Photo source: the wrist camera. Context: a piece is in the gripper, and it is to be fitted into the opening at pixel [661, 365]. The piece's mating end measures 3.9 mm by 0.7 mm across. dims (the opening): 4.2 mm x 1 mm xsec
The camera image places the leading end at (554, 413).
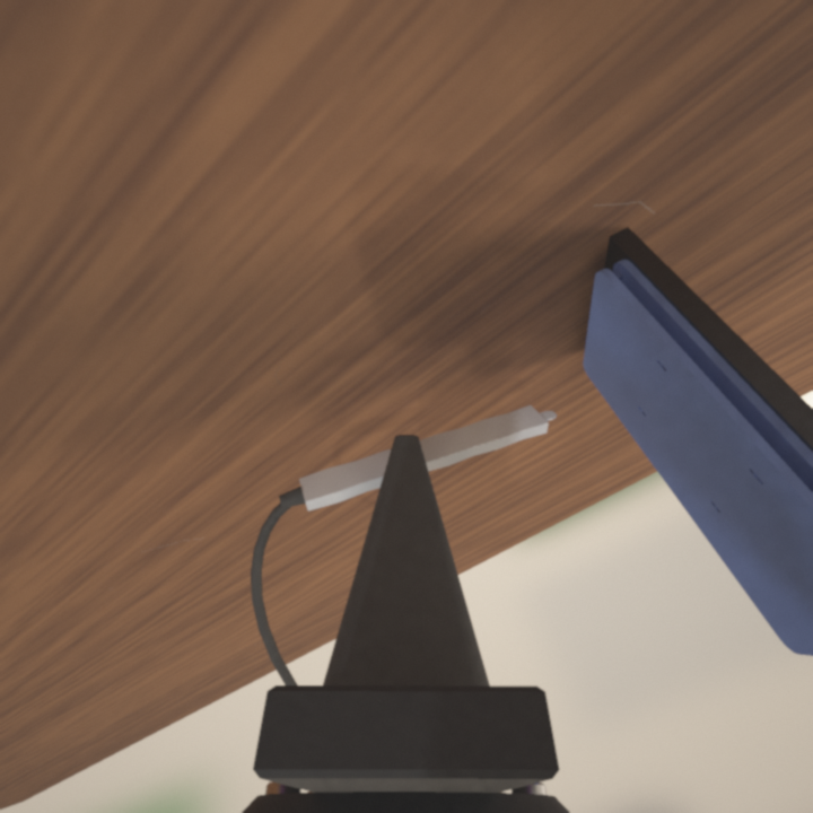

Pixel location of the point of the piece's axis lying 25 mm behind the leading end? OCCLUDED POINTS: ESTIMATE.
(482, 436)
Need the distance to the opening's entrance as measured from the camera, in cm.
14.2 cm
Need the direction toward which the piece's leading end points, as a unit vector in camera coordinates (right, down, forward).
[0.93, -0.27, 0.25]
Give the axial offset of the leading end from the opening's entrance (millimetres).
29
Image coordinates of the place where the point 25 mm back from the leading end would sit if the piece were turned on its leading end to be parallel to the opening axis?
(480, 448)
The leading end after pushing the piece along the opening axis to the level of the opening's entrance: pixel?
(643, 371)
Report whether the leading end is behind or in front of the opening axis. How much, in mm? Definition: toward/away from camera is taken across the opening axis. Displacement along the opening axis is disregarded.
11 mm behind
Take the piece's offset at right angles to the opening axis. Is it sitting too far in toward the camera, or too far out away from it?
Too far out away from it
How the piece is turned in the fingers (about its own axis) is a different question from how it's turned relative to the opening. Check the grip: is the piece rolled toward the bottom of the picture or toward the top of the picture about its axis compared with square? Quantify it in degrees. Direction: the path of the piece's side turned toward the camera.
Can't tell exactly from this view: somewhere between 30° up and 8° down. I'd look again from closer, or from another side.
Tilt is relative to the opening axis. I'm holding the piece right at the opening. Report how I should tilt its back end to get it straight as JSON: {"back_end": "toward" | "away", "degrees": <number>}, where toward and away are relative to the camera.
{"back_end": "away", "degrees": 20}
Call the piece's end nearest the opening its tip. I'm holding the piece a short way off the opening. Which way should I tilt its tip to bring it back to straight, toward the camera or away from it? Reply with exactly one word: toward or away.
toward
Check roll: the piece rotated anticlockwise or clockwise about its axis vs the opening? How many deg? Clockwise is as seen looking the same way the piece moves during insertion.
Hard to tell from this view: somewhere between 6° anticlockwise and 45° anticlockwise. I'd look again from closer, or from another side.
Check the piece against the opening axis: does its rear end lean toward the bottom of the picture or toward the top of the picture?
up
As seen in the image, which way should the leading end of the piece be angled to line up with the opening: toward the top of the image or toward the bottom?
top
